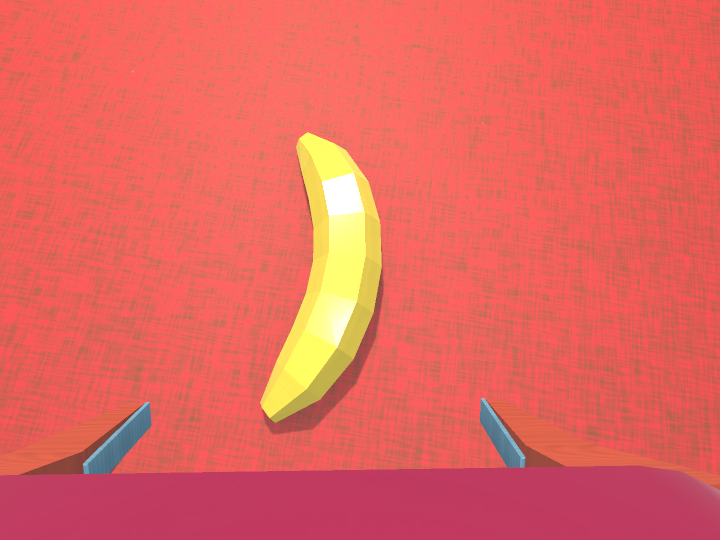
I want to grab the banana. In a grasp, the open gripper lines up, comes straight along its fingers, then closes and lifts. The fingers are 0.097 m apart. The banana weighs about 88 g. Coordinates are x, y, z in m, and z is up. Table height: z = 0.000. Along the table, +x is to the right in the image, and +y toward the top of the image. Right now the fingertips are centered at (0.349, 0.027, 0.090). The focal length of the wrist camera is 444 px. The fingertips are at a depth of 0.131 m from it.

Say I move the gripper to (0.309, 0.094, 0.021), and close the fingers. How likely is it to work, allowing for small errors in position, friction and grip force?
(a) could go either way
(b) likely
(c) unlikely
c
